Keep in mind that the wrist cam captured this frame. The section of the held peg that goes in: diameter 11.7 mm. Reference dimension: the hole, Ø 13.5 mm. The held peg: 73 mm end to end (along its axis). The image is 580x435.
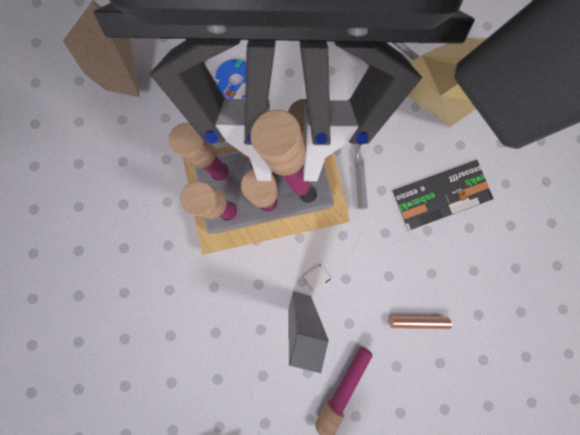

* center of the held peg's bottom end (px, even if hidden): [300, 186]
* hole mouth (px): [307, 193]
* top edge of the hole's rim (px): [307, 184]
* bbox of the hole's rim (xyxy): [298, 184, 317, 202]
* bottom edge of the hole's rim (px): [307, 202]
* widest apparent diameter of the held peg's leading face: 14 px
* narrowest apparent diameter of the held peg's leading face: 14 px
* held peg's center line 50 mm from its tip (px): [287, 158]
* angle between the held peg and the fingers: 34 degrees
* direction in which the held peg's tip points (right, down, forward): [0.15, 0.09, 0.98]
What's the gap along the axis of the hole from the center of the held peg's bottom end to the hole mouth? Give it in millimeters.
Can't tell exactly from nearly end-on: about 5 to 23 mm. A look from the side would help.
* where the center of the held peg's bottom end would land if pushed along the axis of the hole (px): [299, 192]
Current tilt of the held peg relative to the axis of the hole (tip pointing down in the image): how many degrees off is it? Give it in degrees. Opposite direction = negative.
1
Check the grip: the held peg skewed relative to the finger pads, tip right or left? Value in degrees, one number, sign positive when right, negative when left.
10
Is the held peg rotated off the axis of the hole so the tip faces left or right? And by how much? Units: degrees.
right, 10 degrees
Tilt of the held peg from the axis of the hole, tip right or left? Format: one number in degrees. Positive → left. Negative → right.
-10
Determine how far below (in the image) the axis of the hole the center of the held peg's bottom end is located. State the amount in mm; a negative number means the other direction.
-1
